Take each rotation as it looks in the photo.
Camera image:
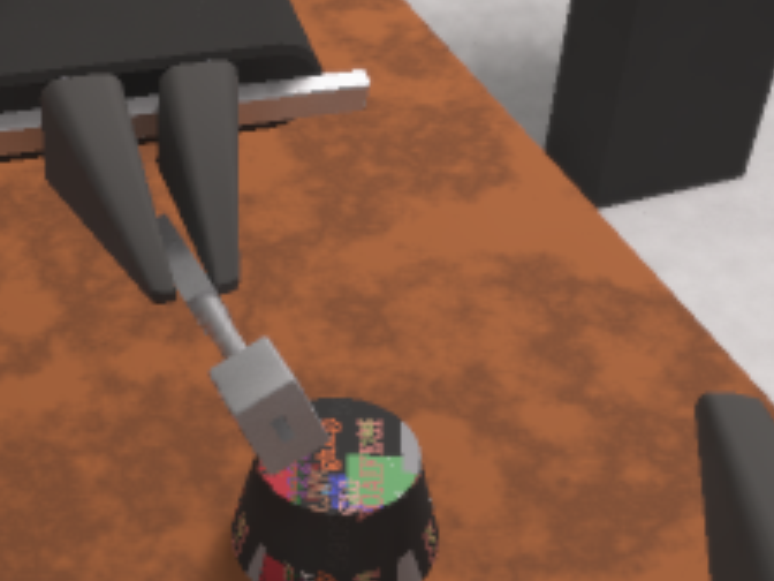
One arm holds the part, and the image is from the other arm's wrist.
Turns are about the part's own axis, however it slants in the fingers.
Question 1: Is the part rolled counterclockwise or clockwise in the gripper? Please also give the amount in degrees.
counterclockwise, 25°
